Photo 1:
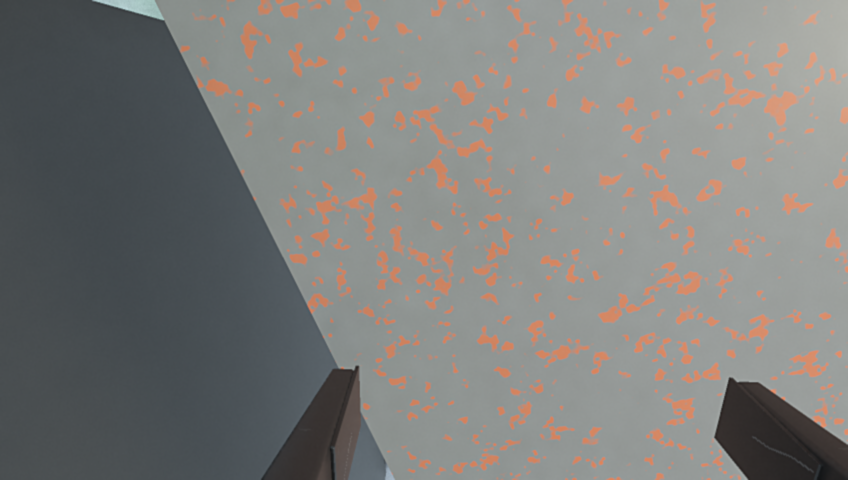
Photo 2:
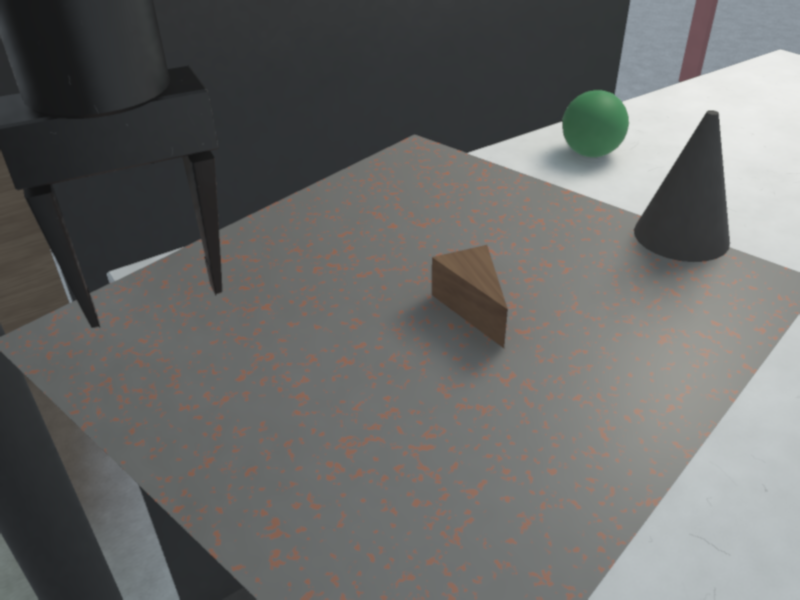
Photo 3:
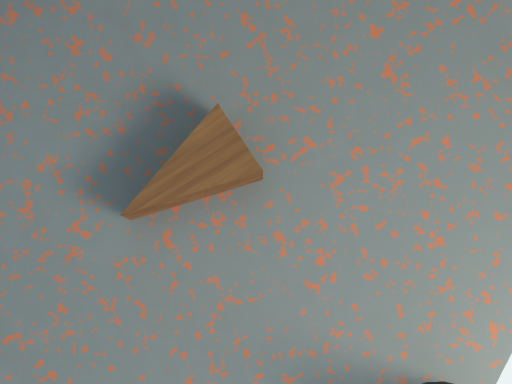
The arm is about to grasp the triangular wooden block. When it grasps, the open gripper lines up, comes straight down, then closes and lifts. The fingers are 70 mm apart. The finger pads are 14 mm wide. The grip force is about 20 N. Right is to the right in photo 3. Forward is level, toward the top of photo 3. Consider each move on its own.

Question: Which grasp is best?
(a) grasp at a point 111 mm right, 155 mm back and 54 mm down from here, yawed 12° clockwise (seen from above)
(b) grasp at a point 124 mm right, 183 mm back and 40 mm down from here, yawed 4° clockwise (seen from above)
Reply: (b)

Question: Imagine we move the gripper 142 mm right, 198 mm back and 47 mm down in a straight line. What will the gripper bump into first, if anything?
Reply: The triangular wooden block

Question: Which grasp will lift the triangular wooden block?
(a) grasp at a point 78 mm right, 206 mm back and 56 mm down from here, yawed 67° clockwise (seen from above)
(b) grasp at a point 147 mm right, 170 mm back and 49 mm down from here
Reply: (b)

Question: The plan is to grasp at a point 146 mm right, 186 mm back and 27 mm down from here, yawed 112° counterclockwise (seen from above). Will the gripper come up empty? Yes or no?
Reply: Yes

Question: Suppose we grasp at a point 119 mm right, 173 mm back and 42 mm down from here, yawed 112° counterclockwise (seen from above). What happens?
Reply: A finger hits the triangular wooden block on the way in.
